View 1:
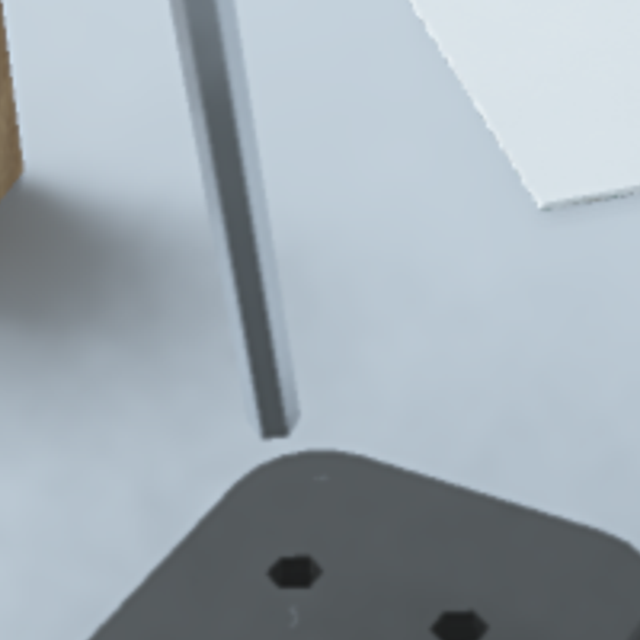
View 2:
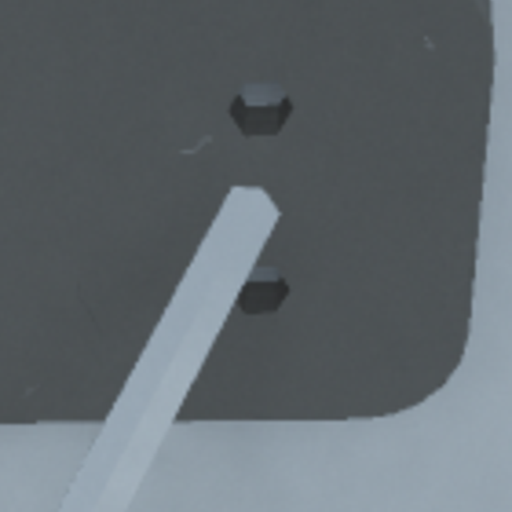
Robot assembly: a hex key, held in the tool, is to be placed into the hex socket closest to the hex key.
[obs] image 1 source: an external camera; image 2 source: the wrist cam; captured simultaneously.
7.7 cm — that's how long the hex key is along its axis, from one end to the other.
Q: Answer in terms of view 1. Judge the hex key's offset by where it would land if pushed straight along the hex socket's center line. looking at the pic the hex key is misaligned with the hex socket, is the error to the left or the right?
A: to the left
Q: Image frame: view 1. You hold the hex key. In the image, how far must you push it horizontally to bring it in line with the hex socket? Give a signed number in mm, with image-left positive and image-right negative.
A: -1 mm
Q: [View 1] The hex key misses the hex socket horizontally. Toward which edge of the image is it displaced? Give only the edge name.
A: left
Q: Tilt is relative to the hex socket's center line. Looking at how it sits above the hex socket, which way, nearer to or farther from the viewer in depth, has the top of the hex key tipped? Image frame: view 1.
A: Toward the viewer
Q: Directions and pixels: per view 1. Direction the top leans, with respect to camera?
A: Toward the camera.
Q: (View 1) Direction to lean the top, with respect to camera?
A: Away from the camera.
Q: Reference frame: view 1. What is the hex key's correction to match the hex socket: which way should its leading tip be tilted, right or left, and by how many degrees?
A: Left, 3 degrees
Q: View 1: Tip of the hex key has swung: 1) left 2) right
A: 2
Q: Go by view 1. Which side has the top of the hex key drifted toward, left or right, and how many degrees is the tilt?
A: Left, 3°
